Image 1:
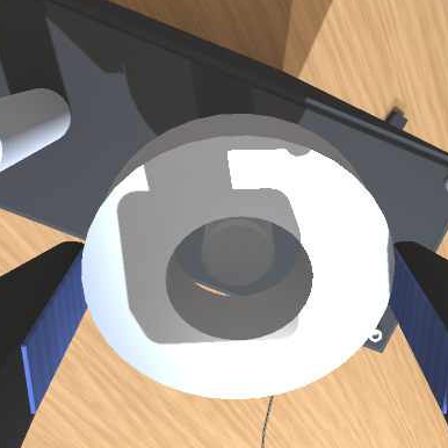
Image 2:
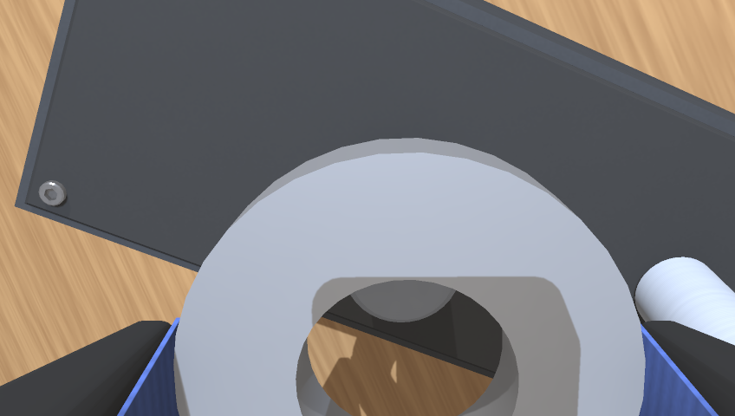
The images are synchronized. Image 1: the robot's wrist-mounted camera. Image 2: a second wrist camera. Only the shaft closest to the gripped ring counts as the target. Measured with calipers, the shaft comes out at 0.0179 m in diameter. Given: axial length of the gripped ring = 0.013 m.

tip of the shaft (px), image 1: (238, 256)
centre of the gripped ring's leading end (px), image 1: (237, 242)
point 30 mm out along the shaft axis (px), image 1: (237, 342)
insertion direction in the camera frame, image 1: [0.00, -0.17, 0.98]
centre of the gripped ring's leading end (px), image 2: (404, 342)
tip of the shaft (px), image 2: (402, 274)
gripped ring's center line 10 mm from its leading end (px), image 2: (406, 375)
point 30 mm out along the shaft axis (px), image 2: (415, 398)
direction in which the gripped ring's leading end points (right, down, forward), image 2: [0.03, -0.24, 0.97]
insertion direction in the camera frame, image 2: [0.00, -0.37, 0.93]
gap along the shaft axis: 8 mm
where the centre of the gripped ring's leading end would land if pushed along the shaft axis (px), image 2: (402, 316)
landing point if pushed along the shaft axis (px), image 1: (238, 228)

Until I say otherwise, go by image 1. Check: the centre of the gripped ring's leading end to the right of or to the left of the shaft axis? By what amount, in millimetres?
0 mm

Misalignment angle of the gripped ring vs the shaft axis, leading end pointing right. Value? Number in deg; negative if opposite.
-2

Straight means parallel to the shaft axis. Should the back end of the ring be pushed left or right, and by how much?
Left, 2°

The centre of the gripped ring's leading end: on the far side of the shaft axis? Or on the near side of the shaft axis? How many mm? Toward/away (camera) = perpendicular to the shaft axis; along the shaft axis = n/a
near side, 7 mm

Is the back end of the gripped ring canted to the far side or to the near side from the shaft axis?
far side

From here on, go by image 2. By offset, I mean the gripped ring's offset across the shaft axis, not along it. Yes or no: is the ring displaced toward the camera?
No

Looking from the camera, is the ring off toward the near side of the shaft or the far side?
Far side
